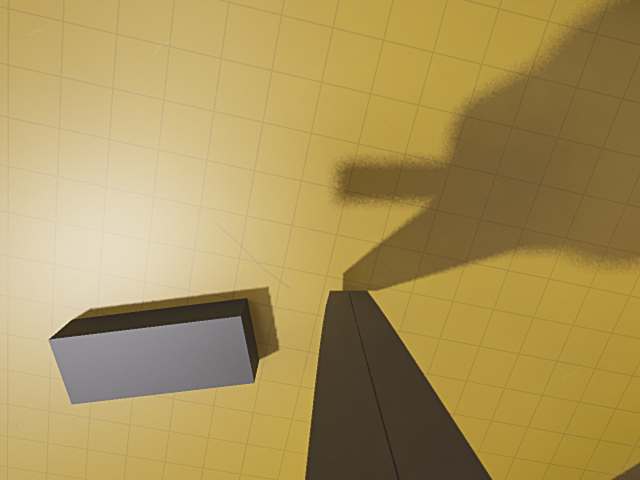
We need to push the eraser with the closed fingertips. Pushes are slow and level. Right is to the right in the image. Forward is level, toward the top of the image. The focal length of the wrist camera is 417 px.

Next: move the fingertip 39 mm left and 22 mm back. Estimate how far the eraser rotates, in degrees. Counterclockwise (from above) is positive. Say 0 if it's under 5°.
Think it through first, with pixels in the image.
The push goes from (347, 297) to (223, 363).
In the image, it goes mostly left.
The center of mass is at (160, 350).
The push's line passes below the center of mass.
Pushing left, below the center of mass, turns it clockwise.
Answer: -13

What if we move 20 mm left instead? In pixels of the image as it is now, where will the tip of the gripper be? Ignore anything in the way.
(281, 297)

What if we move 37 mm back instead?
(345, 400)
